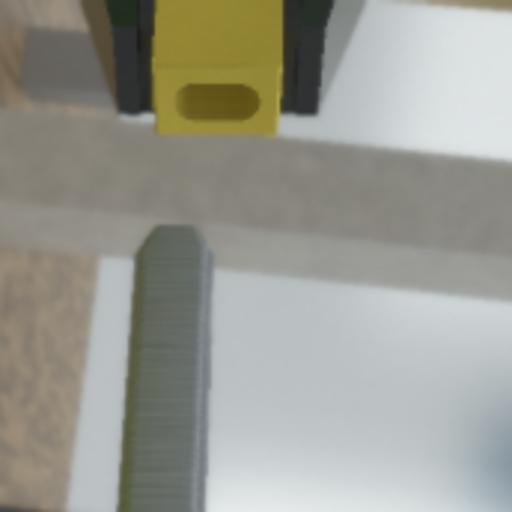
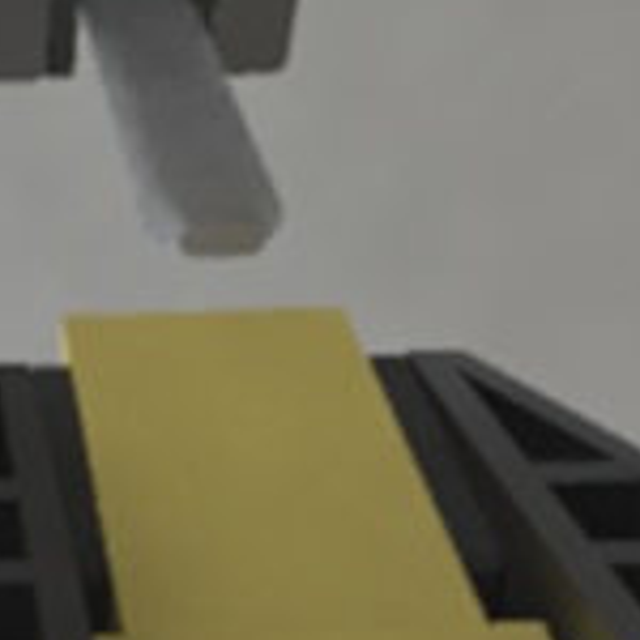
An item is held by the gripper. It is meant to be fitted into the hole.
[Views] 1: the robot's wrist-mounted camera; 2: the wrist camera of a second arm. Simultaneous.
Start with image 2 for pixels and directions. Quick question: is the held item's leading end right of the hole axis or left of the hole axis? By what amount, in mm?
3.9 mm right
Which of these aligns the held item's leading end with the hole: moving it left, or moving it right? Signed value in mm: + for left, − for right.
3.9
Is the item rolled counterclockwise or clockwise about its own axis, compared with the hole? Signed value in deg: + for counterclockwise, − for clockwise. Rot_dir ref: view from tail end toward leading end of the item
0.0
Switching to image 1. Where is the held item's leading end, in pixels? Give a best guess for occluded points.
[175, 231]
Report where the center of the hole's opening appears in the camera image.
[216, 102]
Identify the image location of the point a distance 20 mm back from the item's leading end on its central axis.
[168, 375]
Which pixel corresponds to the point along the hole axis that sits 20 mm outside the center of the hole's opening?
[212, 229]
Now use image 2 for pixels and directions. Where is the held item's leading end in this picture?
[221, 240]
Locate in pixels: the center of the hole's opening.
[199, 390]
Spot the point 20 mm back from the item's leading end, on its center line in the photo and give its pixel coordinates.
[182, 131]
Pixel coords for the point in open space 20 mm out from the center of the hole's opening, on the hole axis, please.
[157, 251]
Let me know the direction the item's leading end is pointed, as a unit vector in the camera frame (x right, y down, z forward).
[0.00, 0.38, -0.93]
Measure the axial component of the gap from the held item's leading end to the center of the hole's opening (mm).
20.7
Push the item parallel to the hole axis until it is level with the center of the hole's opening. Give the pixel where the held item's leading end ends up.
[274, 384]
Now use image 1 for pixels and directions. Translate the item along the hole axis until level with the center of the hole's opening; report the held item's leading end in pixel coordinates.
[182, 100]
